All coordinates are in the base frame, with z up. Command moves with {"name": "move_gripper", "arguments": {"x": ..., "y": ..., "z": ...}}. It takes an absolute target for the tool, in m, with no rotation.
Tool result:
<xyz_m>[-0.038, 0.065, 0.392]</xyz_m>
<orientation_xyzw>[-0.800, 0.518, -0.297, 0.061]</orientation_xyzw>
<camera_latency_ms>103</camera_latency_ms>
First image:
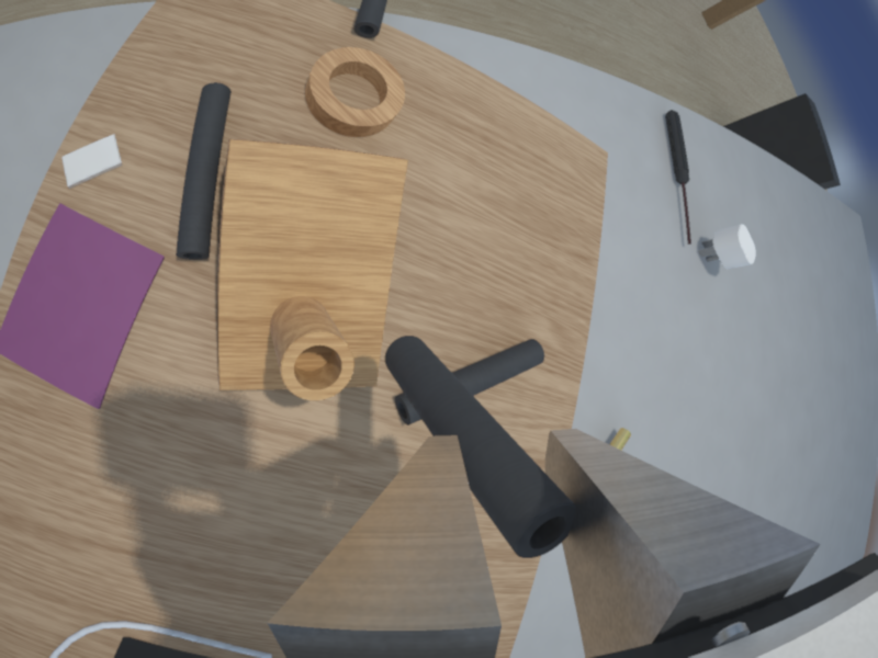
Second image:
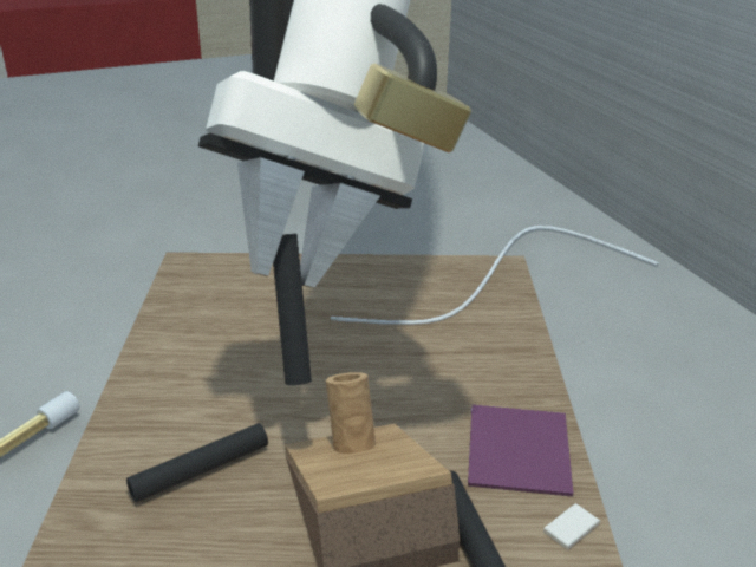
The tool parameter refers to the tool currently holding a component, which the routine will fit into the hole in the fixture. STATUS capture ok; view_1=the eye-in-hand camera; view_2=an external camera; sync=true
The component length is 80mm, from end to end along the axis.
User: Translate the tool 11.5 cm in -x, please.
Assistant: {"name": "move_gripper", "arguments": {"x": -0.153, "y": 0.065, "z": 0.392}}
